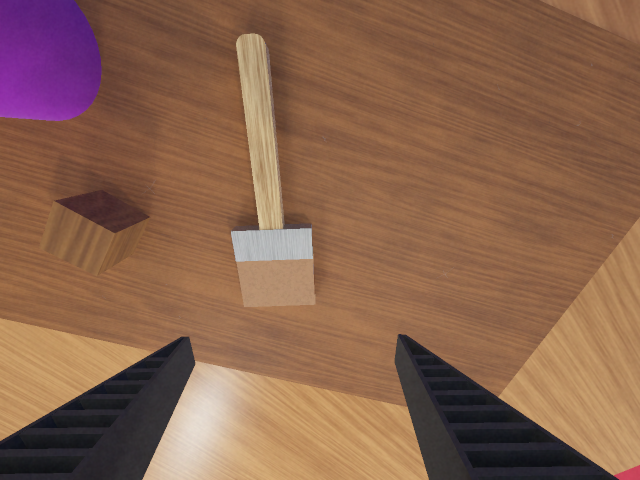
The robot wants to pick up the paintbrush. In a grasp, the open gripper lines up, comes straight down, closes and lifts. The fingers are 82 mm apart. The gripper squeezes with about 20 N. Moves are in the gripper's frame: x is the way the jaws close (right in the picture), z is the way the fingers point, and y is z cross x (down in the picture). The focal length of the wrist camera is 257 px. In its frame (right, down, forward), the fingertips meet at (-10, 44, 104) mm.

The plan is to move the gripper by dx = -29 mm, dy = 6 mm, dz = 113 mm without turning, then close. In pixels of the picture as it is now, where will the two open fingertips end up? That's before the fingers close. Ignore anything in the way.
(221, 251) and (320, 250)

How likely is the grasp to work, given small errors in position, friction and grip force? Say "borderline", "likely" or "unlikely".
likely

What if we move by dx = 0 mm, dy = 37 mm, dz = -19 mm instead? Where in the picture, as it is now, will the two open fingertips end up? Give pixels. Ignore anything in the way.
(187, 463) and (400, 461)

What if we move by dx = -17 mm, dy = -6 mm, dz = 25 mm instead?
(179, 302) and (348, 300)
